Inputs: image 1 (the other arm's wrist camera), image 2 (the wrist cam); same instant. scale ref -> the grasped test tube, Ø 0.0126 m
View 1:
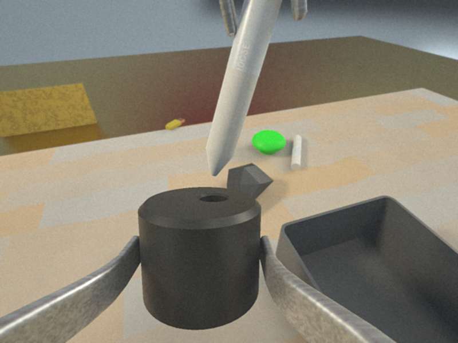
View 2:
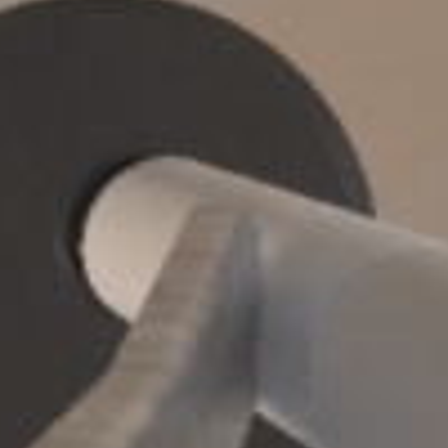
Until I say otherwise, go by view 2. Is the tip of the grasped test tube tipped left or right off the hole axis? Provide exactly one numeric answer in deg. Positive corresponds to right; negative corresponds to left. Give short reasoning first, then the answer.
Tip at (131, 223)
50 mm back along its center line: (320, 316)
If it were straight, that would be at (71, 183)
The difference has a component of 256.1 px right
At about 16.87 px/mm, that's 256.1 / 16.87 = 15.2 mm
Its tail end leans asin(15.2 / 50) = 18° that way, so its tip points left
=> -18
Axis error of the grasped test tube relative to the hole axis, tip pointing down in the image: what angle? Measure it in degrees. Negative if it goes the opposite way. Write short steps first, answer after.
Tip at (131, 223)
50 mm back along its center line: (320, 316)
If it were straight, that would be at (71, 183)
The difference has a component of 130.5 px down in the image
At about 17.42 px/mm, that's 130.5 / 17.42 = 7.5 mm
Its tail end leans asin(7.5 / 50) = 9° that way, so its tip points up in the image
=> -9
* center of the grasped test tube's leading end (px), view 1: (213, 174)
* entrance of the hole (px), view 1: (213, 197)
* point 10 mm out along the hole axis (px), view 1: (213, 175)
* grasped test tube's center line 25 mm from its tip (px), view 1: (228, 121)
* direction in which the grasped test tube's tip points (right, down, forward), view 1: [-0.27, 0.89, 0.36]
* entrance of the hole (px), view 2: (139, 229)
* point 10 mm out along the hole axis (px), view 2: (131, 223)
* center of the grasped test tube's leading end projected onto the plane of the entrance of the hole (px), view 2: (139, 228)
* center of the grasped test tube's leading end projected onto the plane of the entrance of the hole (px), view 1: (213, 197)
